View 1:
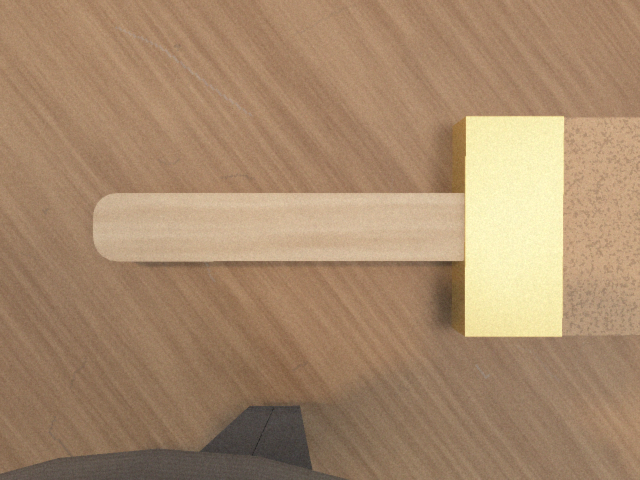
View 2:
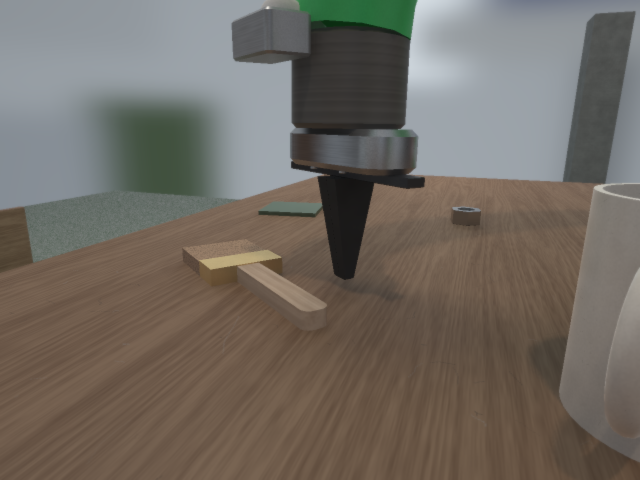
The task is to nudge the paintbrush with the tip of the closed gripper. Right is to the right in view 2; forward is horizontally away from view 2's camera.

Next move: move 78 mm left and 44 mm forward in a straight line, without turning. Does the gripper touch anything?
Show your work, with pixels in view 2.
Path of the gripper's tip: (343, 277) to (246, 258)
Height above the table: 8 mm to 8 mm
After 51 mm, a finger hits the paintbrush at (276, 258).
Answer: Yes.
